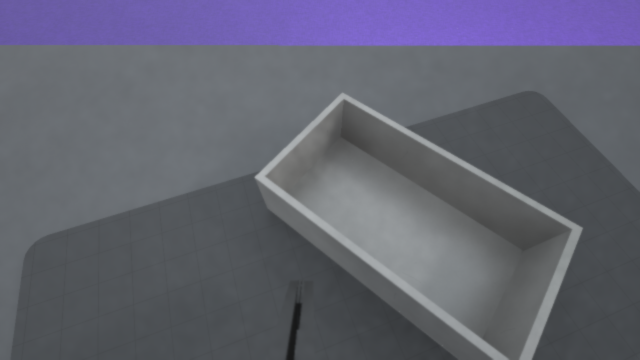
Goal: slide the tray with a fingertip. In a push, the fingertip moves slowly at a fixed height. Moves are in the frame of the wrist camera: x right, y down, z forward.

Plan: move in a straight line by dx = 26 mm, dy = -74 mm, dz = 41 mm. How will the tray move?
It slides, and turns clockwise by about 35° (seen from above).

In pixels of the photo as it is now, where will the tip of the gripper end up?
(347, 147)

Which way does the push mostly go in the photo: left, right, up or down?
up

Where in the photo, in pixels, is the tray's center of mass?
(398, 220)

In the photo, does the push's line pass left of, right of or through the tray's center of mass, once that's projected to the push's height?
Left of it

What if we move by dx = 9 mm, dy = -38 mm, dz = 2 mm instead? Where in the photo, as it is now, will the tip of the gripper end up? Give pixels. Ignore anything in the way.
(320, 212)

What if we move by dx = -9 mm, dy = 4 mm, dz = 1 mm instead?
(284, 300)

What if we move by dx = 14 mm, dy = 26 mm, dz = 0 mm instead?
(331, 346)
